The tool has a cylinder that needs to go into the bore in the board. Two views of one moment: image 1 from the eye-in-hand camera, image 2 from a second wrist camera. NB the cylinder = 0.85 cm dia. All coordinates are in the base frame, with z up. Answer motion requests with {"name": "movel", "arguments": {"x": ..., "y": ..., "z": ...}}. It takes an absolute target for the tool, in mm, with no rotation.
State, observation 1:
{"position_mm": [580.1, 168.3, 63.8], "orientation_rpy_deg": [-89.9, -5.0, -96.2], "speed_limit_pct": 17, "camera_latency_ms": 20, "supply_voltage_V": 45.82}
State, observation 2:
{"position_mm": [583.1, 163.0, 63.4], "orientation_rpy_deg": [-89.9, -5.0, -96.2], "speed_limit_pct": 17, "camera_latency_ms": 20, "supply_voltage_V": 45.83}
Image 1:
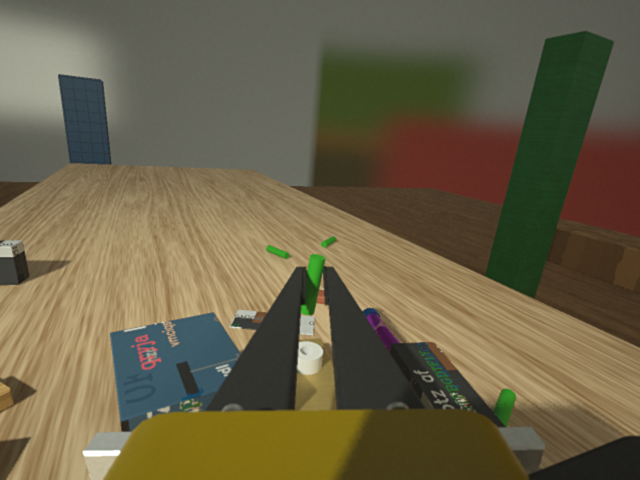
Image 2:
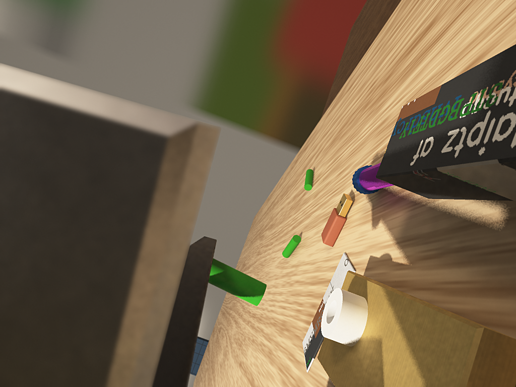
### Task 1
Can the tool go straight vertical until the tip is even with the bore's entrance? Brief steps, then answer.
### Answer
Now at [583.1, 163.0, 63.4]
Move by [0.0, 0.0, -27.1]
x: 583.1 + 0.0 = 583.1
y: 163.0 + 0.0 = 163.0
z: 63.4 - 27.1 = 36.3
=> {"name": "movel", "arguments": {"x": 583.1, "y": 163.0, "z": 36.3}}
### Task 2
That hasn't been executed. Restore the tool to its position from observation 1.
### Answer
{"name": "movel", "arguments": {"x": 580.1, "y": 168.3, "z": 63.8}}
